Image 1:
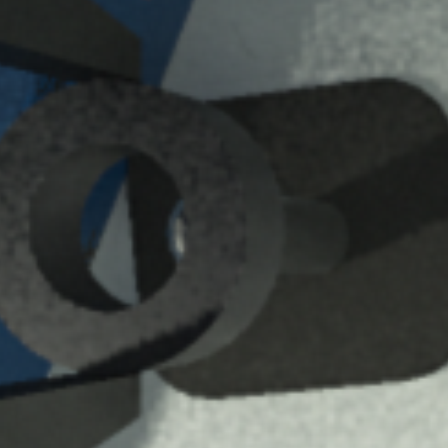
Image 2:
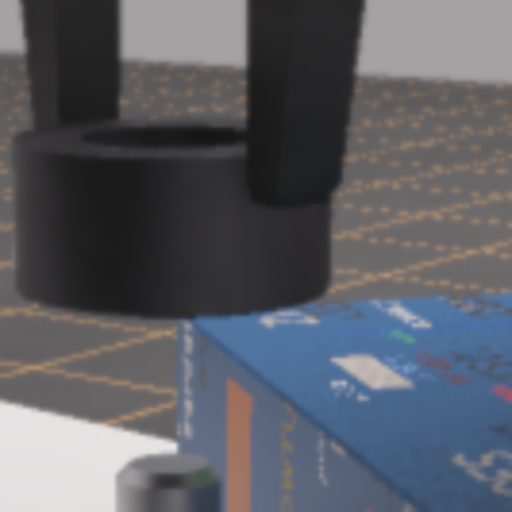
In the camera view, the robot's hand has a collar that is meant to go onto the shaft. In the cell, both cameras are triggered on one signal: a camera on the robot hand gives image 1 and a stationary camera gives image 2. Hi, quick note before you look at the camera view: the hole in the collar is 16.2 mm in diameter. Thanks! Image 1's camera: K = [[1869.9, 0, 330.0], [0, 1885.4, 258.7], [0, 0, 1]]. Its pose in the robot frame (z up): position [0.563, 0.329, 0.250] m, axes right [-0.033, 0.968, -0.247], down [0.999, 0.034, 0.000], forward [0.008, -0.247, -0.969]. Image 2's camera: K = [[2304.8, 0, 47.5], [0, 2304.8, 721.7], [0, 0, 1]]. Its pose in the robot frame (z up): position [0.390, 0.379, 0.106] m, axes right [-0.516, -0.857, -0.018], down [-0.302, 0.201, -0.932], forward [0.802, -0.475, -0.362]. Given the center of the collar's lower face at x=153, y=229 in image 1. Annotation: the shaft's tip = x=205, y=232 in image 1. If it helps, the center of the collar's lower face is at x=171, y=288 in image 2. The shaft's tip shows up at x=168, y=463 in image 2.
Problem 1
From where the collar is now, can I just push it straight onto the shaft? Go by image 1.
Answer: Yes. It's lined up and straight, so guide it straight on.
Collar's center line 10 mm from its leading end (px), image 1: x=119, y=227
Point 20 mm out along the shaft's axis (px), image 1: x=144, y=229
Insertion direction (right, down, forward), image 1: [0.25, 0.00, 0.97]
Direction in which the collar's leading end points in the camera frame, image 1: [0.25, 0.00, 0.97]
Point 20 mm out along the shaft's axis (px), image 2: x=168, y=244
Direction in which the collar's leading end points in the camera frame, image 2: [0.01, 0.93, 0.36]
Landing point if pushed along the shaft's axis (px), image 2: x=171, y=462
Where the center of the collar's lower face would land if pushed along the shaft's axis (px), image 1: x=202, y=232
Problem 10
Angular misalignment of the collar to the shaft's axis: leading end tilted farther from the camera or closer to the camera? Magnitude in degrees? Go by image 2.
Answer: 0°
